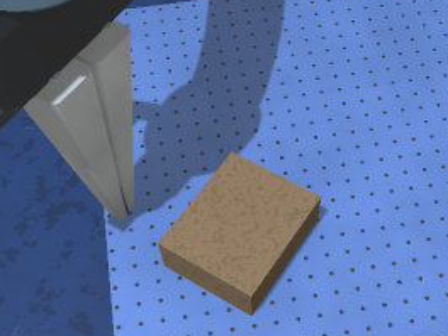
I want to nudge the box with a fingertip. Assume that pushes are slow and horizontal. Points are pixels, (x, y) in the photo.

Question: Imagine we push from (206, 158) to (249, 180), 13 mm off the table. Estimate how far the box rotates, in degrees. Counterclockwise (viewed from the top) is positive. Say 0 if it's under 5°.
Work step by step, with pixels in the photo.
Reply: In the photo, it goes mostly right.
The center of mass is at (241, 231).
The push's line passes above the center of mass.
Pushing right, above the center of mass, turns it clockwise.
Answer: -17
